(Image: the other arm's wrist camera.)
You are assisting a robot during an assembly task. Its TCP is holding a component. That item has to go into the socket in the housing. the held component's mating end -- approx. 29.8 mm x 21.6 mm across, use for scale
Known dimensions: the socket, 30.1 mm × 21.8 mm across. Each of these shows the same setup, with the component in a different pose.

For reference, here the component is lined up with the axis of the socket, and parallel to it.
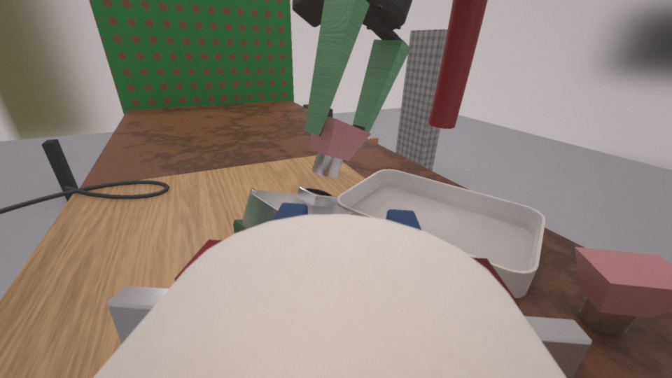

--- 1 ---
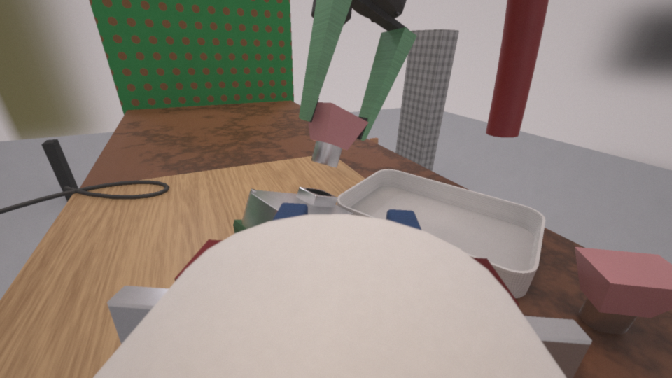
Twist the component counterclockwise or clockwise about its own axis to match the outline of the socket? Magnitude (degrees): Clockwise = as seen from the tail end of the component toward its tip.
counterclockwise, 3 degrees
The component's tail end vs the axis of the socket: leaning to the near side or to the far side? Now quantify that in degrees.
far side, 6 degrees

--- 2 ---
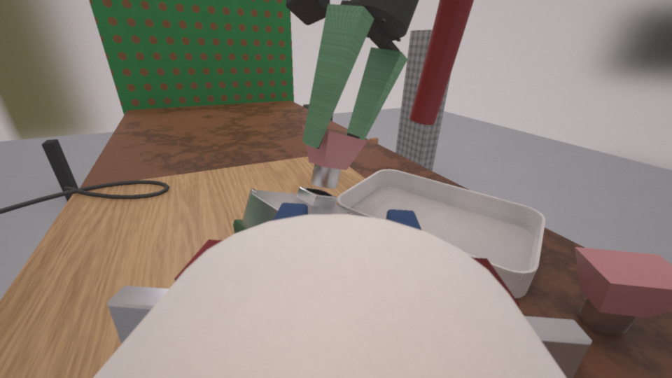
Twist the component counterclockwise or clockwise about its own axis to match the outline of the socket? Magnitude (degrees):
counterclockwise, 2 degrees
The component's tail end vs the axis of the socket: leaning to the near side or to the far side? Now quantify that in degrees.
near side, 1 degree

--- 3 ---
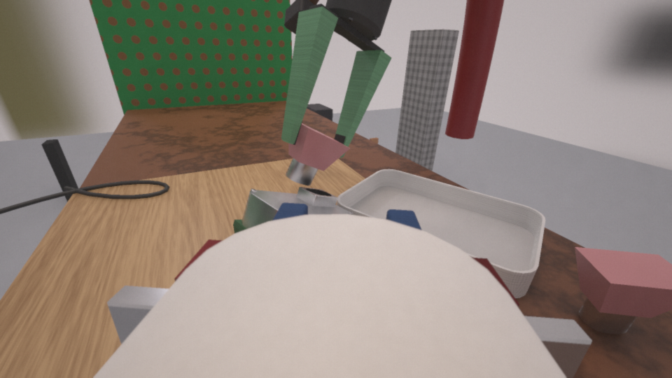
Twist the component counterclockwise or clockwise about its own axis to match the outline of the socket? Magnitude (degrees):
counterclockwise, 8 degrees
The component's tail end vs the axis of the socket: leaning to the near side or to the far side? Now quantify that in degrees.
near side, 2 degrees

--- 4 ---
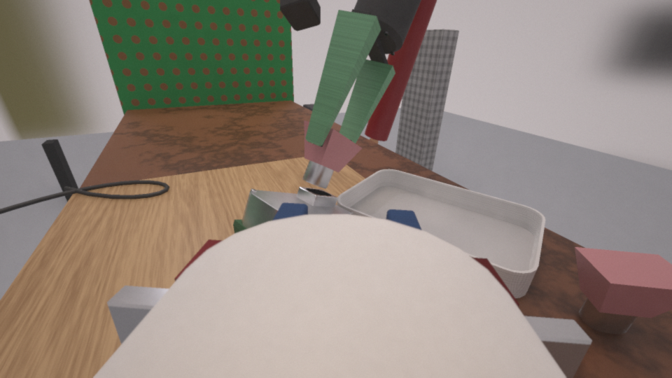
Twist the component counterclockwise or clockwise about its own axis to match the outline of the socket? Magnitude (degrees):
clockwise, 5 degrees
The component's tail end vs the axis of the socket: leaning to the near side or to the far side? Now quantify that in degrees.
far side, 6 degrees

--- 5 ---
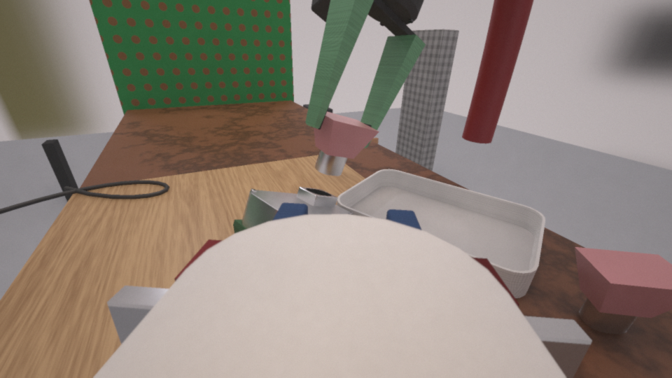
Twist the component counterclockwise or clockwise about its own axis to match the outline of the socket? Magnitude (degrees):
counterclockwise, 9 degrees
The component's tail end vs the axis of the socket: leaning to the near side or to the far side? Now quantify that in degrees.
near side, 12 degrees

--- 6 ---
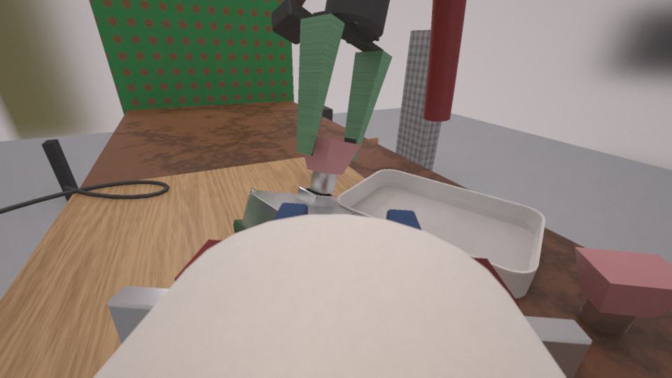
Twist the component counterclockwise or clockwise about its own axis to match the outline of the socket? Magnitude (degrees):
clockwise, 8 degrees
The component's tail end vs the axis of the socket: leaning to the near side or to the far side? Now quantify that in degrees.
0 degrees

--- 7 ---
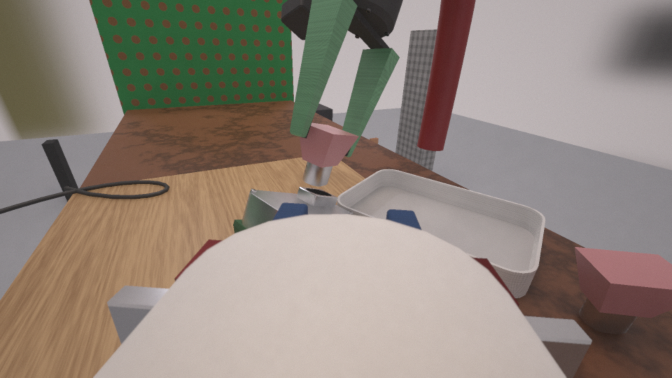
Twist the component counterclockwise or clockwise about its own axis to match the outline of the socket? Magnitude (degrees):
clockwise, 17 degrees
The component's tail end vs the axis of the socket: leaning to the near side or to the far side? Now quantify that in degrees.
near side, 8 degrees
